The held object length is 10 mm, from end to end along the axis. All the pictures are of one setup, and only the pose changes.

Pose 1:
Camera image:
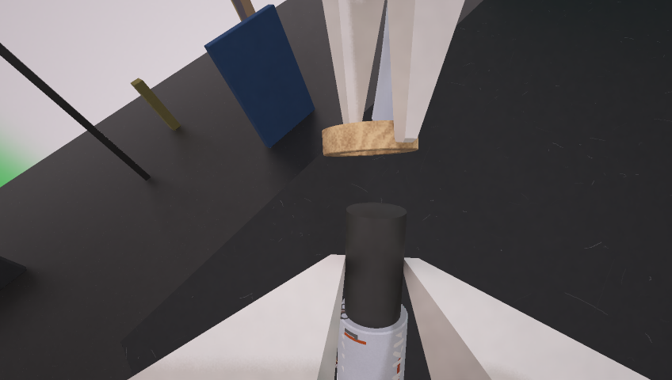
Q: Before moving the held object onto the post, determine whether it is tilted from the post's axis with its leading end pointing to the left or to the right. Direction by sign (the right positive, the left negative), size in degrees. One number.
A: 4
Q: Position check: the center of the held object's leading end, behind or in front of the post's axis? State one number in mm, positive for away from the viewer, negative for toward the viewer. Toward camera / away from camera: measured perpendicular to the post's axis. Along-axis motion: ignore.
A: 6
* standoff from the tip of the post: 23 mm

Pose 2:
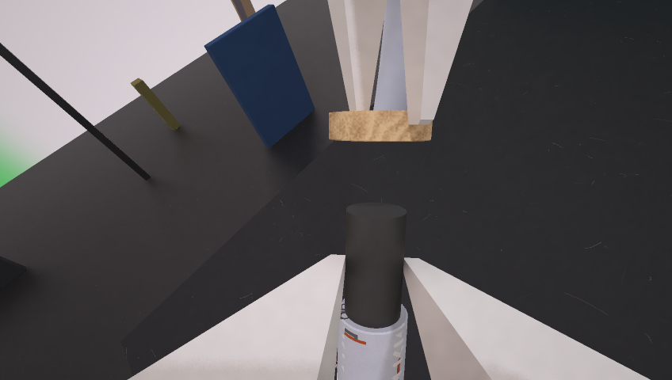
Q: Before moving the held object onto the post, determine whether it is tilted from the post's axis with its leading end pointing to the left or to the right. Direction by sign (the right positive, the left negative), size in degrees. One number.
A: 0
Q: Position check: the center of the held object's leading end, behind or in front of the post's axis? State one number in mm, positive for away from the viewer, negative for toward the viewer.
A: 0
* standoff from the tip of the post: 29 mm

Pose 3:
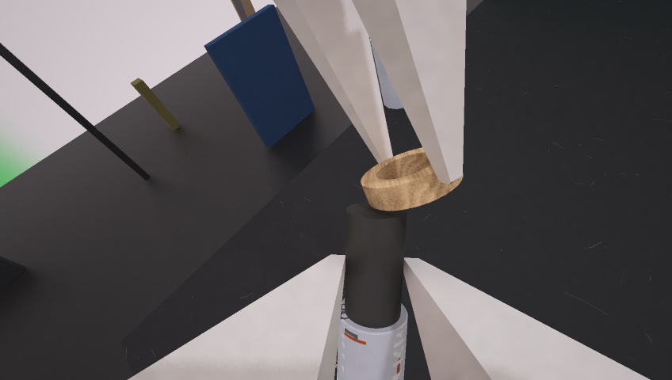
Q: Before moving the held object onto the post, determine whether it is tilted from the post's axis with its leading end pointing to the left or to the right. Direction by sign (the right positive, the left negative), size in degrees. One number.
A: 21
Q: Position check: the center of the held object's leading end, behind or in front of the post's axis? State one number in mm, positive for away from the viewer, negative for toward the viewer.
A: 6
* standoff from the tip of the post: 9 mm
